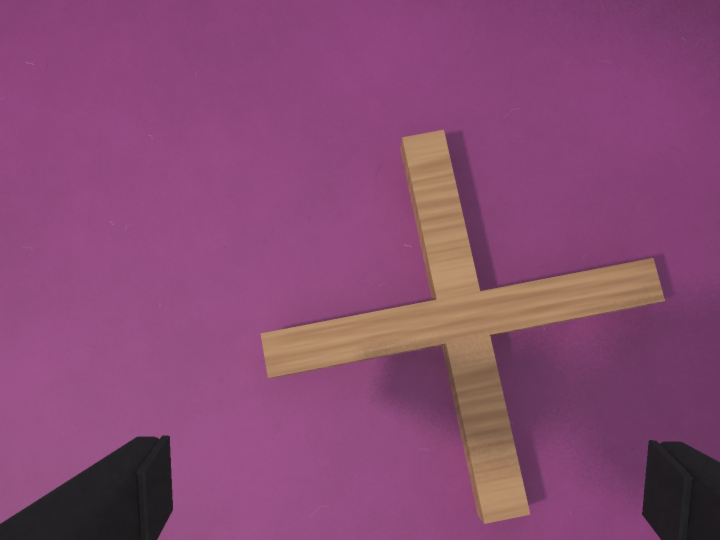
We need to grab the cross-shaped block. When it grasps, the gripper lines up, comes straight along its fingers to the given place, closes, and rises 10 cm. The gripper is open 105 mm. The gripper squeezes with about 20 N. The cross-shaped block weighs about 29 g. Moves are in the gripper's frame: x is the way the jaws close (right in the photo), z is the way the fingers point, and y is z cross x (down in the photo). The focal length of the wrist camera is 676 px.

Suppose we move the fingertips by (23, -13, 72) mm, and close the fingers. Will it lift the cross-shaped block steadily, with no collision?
No.
